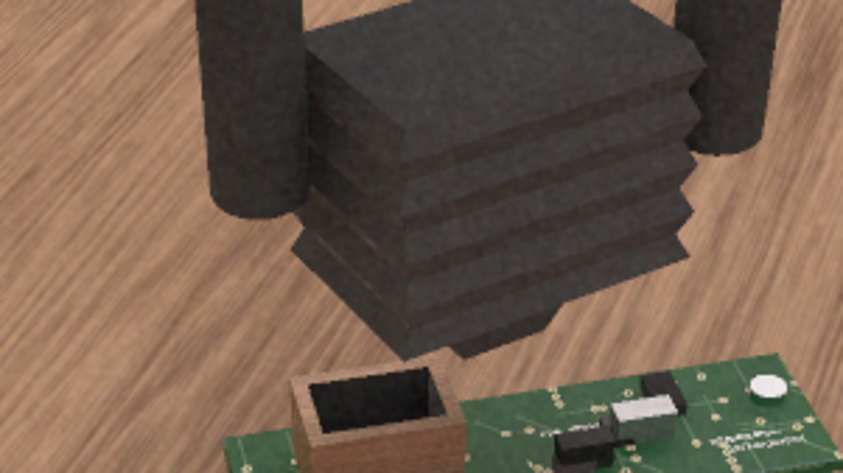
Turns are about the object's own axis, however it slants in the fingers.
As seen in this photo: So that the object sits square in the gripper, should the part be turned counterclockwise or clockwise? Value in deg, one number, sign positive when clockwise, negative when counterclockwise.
16.6
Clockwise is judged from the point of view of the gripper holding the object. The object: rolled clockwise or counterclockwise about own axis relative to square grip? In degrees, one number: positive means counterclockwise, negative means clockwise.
16.6
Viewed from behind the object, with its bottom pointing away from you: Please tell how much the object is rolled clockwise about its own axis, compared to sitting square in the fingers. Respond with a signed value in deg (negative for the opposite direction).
-16.6
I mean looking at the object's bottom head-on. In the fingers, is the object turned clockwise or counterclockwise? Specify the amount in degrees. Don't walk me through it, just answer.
16.6° clockwise
